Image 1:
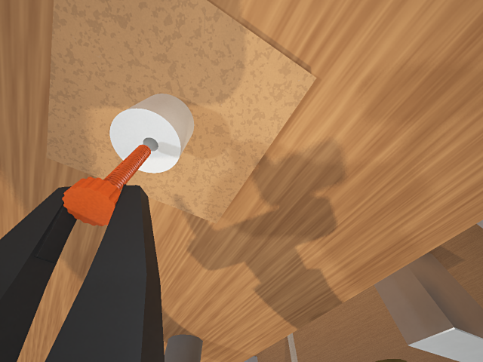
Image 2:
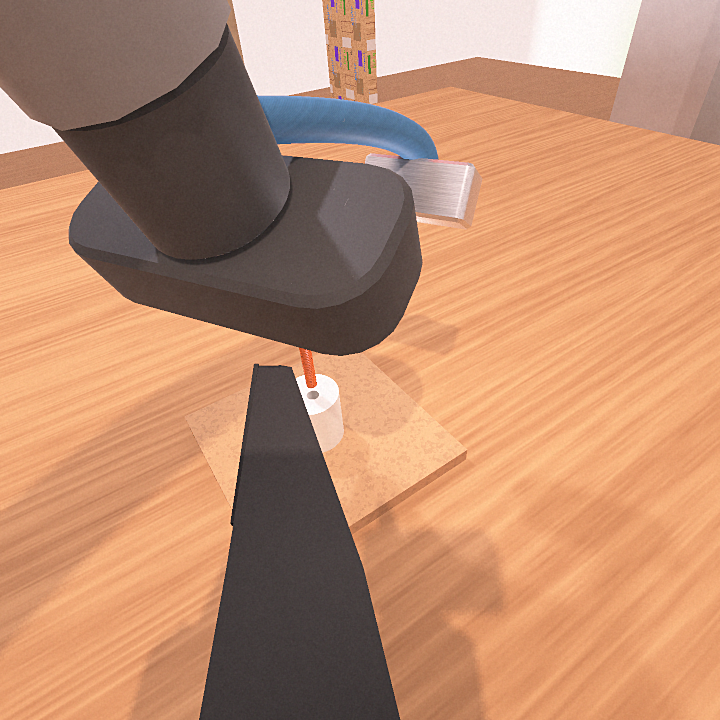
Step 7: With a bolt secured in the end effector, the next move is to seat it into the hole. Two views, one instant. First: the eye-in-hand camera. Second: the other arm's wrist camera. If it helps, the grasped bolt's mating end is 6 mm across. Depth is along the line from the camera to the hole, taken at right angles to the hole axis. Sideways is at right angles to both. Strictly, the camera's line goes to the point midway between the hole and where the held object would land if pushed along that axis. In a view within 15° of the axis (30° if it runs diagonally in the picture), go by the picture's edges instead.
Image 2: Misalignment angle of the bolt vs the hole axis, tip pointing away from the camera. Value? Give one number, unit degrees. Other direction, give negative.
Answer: 0.0

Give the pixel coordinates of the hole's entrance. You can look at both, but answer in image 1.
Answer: x=150, y=144

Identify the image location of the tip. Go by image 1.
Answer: x=144, y=150

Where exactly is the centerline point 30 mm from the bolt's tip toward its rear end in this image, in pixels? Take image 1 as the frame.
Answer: x=106, y=191

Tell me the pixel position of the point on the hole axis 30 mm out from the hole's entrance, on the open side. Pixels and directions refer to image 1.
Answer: x=118, y=179

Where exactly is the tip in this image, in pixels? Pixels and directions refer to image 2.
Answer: x=311, y=384

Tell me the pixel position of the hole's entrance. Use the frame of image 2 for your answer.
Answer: x=312, y=395

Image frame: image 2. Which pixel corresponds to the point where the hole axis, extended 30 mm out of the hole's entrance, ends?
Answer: x=305, y=353

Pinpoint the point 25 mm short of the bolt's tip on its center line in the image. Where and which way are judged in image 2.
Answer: x=305, y=349

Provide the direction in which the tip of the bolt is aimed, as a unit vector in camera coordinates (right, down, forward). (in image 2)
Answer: [0.06, 0.75, 0.66]

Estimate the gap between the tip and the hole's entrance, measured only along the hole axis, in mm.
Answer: 7.6 mm

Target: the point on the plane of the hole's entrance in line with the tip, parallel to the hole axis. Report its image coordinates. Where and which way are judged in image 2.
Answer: x=313, y=394

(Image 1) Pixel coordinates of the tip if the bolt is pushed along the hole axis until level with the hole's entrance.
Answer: x=150, y=143
